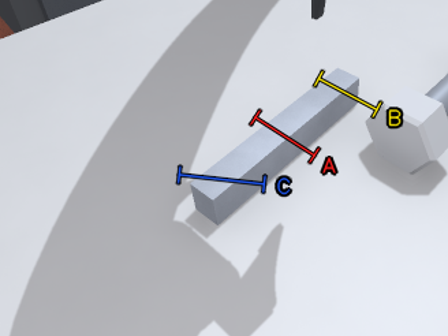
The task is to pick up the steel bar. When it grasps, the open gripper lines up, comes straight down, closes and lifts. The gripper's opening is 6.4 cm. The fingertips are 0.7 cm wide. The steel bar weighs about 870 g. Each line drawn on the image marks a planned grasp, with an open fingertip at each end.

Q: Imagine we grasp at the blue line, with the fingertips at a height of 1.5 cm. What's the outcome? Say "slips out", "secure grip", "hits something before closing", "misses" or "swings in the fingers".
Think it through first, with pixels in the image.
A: Open fingertips: [179, 174] and [264, 184]
Way in: clear.
The fingers overlap it by 1.3 cm from their tips.
Width at the pads: 3.1 cm
Once gripped, the pads press on it about 30° from head-on.
Weight: about 870 g
Center of mass: [283, 138], 5.7 cm horizontally from the middle of where it's gripped
That's more twist than the pads can resist.
Answer: swings in the fingers
